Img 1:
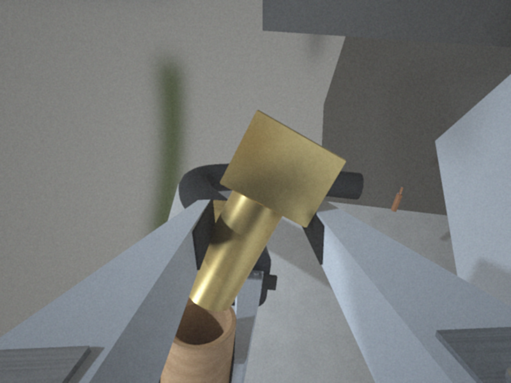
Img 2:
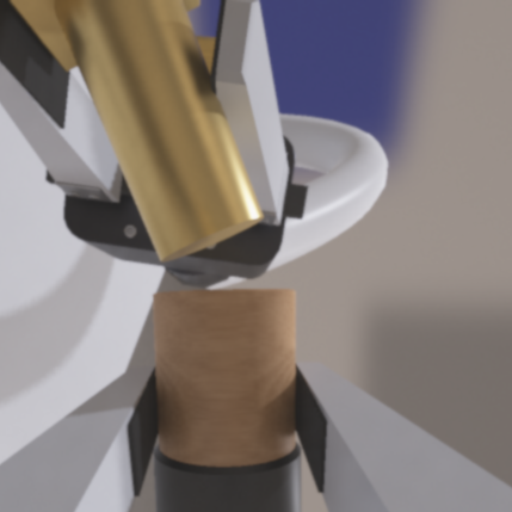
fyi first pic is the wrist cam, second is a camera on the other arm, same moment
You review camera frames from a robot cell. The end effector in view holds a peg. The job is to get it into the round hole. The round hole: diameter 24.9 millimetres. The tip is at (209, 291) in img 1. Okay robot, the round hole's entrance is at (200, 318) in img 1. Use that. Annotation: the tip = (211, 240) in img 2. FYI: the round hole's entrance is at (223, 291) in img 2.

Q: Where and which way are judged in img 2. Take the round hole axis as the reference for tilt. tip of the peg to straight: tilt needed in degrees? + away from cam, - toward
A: -3°

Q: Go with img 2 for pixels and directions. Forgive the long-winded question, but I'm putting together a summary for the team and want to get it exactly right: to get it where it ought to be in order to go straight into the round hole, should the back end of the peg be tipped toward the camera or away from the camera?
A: Away
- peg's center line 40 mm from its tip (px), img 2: (136, 52)
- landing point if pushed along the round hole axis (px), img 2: (213, 291)
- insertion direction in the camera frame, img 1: [-0.13, 0.96, 0.26]

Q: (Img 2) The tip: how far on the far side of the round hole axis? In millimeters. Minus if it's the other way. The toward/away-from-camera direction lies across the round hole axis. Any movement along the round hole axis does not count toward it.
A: -4.7

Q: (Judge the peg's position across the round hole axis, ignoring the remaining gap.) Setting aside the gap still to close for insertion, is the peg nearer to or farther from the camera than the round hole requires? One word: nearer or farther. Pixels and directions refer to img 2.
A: nearer
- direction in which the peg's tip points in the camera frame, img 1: [-0.47, 0.87, 0.16]

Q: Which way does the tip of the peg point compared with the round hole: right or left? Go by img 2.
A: Right
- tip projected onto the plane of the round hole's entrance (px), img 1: (207, 311)

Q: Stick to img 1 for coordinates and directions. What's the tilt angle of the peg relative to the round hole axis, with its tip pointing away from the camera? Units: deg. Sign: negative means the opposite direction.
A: -1
